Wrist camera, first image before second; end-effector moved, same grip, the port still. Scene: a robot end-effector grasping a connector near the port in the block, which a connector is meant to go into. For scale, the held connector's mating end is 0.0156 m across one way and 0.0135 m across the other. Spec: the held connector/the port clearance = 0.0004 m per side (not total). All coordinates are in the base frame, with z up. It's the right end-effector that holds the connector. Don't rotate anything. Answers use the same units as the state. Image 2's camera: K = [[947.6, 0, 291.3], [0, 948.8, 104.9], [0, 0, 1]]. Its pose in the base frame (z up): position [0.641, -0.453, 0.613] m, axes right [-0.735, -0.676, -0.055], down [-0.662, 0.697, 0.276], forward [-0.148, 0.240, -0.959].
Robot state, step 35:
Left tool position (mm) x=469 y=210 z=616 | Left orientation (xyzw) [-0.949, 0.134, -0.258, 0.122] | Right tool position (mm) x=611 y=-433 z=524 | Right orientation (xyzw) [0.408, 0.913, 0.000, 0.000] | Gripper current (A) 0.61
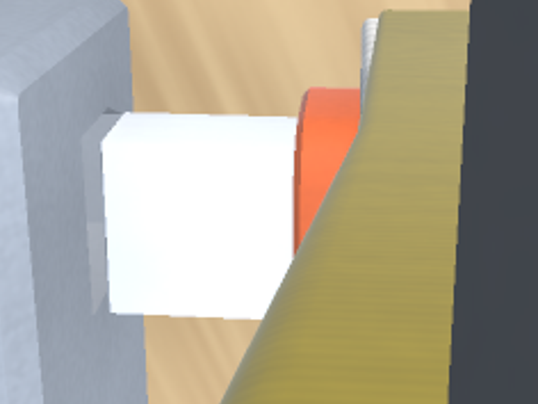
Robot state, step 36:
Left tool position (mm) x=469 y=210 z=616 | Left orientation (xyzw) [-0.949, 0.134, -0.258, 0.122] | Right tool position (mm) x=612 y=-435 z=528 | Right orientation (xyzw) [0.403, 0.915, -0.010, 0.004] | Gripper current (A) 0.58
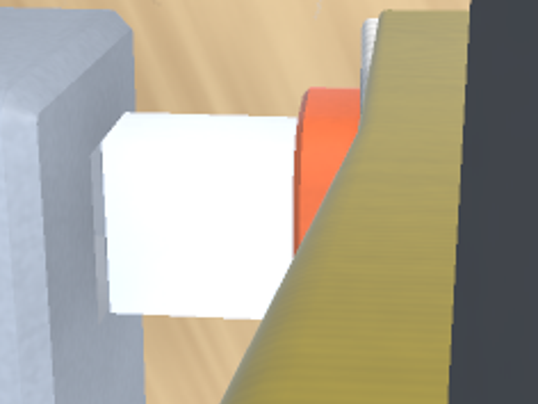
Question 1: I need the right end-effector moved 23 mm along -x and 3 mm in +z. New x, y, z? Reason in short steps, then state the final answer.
Now at x=612 y=-435 z=528
Move by x=-23 y=0 z=3
x: 612 - 23 = 589
y: -435 + 0 = -435
z: 528 + 3 = 531
=> x=589 y=-435 z=531
